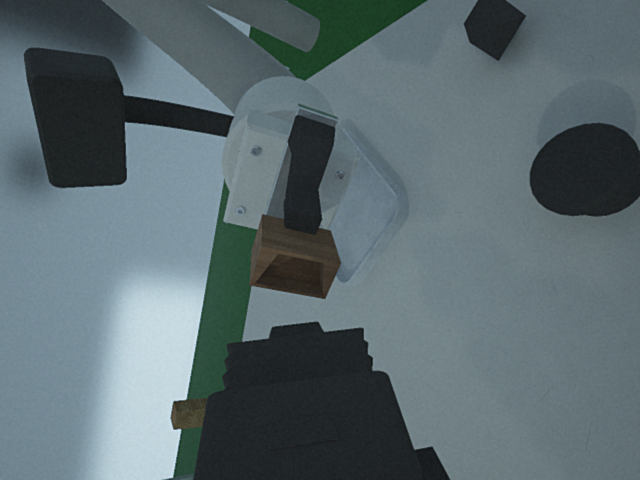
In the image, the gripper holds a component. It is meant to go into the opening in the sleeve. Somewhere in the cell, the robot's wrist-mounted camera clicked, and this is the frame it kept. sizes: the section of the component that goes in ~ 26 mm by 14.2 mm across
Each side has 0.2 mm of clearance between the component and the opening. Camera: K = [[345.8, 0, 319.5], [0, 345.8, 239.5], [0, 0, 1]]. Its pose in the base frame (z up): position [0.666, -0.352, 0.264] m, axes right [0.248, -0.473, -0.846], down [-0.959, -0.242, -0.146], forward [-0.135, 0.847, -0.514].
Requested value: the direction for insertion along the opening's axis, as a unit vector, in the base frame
[0.35, 0.90, -0.25]
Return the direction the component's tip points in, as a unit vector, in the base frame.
[0.34, 0.90, -0.26]
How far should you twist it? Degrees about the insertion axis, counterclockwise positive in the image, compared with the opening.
-21
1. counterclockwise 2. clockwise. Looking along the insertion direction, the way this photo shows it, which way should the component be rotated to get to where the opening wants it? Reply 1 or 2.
2
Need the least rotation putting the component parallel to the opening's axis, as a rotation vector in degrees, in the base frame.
[1, 0, -1]
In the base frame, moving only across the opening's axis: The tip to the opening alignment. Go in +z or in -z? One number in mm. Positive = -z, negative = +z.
-6
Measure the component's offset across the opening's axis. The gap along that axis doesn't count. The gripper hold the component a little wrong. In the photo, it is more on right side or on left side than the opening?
Left side
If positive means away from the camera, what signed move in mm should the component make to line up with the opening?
-18 mm
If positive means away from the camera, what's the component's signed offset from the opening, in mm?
+18 mm
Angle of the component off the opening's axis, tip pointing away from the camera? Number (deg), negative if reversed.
1
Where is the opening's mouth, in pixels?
(295, 274)
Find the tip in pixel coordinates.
(296, 337)
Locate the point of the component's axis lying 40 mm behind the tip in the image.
(306, 453)
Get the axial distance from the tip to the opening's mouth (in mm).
13 mm
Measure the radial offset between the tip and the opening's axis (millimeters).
18 mm
